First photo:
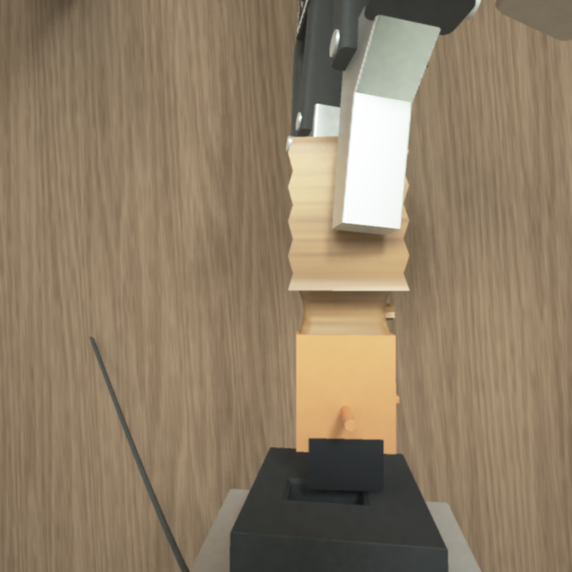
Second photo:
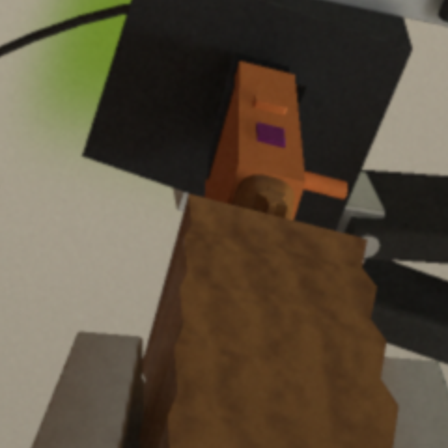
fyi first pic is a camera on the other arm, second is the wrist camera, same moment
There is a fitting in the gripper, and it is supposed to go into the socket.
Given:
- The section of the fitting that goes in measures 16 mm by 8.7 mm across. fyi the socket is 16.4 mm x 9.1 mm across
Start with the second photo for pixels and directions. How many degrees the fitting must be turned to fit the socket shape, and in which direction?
3.8° clockwise
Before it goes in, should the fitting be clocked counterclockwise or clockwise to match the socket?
clockwise
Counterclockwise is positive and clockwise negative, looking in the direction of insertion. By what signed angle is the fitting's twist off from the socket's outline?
+3.8°
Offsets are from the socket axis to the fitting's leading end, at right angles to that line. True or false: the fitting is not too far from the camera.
True
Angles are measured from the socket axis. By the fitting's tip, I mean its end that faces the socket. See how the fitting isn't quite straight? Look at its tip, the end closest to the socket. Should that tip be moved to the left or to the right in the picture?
Right
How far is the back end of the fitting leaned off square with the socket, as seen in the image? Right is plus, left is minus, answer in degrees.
2.5°
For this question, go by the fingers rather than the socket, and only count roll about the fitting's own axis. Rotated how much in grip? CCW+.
-13.4°
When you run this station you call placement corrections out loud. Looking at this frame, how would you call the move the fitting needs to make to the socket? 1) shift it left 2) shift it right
2
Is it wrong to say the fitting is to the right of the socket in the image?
Yes
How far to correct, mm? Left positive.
-1 mm
